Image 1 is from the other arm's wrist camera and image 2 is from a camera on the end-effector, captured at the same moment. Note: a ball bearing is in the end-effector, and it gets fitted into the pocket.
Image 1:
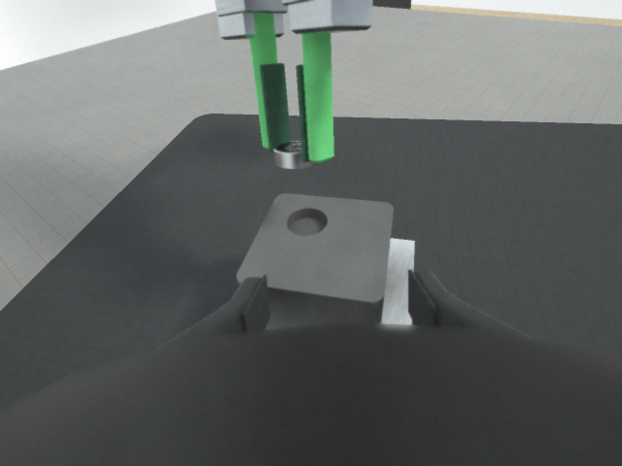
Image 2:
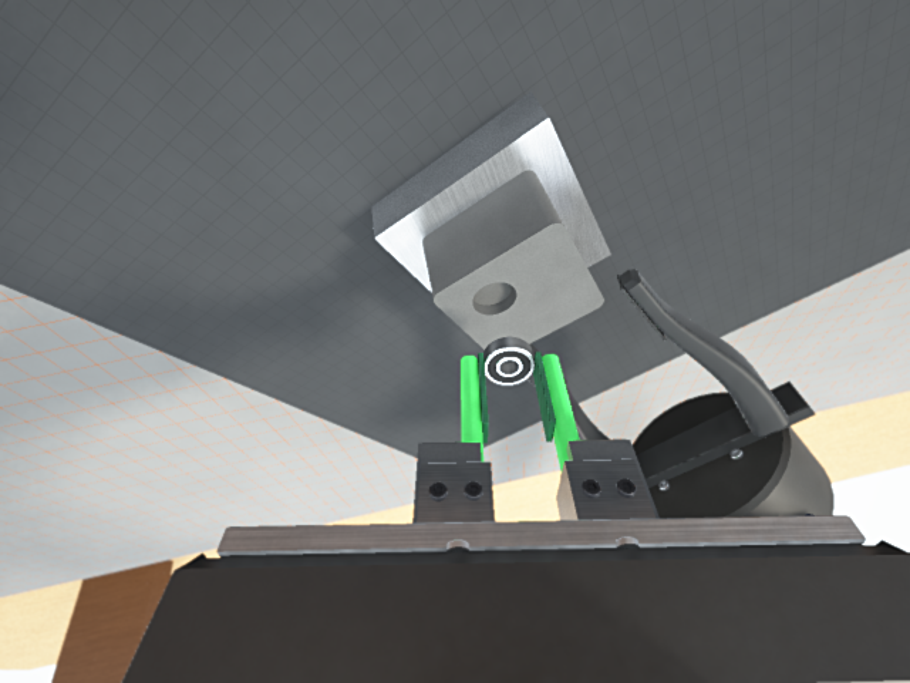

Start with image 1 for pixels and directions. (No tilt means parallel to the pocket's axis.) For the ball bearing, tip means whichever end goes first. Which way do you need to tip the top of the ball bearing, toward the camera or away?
toward
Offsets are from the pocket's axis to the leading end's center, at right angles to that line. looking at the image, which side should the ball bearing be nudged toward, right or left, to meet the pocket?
right
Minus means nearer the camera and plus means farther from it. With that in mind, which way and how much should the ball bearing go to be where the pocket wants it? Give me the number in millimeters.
-2.1 mm
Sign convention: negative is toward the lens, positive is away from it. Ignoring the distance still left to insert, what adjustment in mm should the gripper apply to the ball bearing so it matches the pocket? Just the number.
-2.1
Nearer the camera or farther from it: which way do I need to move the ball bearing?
Nearer the camera.
